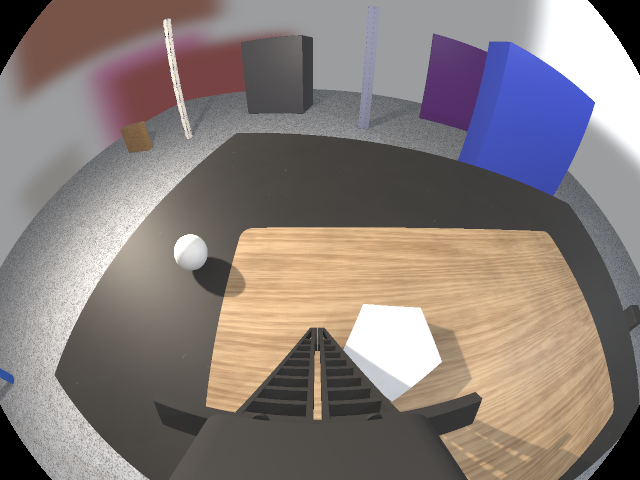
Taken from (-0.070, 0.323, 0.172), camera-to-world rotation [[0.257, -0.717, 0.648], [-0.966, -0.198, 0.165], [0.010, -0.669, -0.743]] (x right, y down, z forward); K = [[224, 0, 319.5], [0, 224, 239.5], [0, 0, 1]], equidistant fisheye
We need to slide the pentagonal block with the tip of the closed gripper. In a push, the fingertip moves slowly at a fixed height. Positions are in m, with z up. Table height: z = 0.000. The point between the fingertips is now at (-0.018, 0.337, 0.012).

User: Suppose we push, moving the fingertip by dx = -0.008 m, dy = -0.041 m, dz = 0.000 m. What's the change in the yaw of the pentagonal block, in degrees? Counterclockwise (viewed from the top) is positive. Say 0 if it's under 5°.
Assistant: 22

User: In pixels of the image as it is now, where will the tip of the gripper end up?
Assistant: (370, 352)

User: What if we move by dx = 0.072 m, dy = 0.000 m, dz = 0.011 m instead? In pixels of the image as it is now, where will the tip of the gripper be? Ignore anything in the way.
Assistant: (339, 248)
